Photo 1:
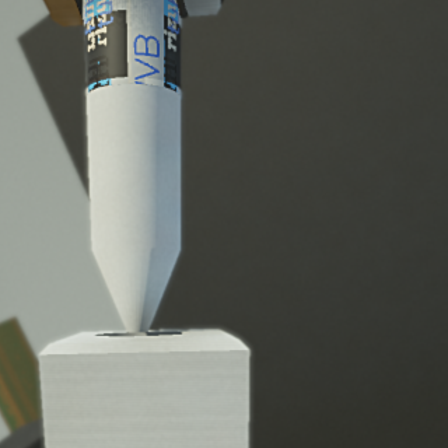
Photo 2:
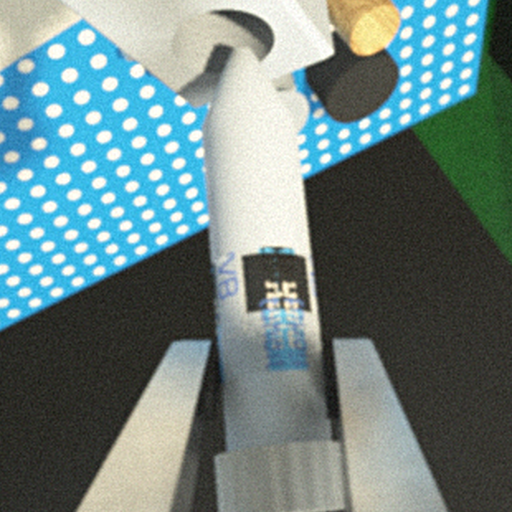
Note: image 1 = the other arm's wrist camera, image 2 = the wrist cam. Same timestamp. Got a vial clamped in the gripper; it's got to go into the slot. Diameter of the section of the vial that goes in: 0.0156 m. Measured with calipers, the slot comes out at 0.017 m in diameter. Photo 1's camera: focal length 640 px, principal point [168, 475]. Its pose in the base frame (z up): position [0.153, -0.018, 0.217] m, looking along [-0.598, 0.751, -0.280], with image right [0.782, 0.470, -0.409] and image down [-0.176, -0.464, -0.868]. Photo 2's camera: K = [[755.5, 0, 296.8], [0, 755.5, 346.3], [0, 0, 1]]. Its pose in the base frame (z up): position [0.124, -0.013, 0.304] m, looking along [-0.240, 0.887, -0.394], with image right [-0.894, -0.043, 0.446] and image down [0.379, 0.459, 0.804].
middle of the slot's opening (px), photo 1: [143, 333]
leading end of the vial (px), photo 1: [137, 331]
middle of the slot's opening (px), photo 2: [223, 43]
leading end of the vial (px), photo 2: [241, 53]
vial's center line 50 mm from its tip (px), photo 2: [269, 339]
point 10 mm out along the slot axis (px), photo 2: [230, 97]
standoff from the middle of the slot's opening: 0.0002 m
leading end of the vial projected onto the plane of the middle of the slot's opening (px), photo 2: [241, 52]
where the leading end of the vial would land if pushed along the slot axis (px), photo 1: [137, 332]

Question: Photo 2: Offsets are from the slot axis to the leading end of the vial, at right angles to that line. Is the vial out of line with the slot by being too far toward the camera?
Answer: No

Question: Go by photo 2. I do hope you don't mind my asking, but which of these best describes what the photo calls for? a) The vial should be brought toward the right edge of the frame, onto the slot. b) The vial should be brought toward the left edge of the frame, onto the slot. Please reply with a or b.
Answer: b

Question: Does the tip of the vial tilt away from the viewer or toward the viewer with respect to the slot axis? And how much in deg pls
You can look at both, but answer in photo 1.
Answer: away, 1°
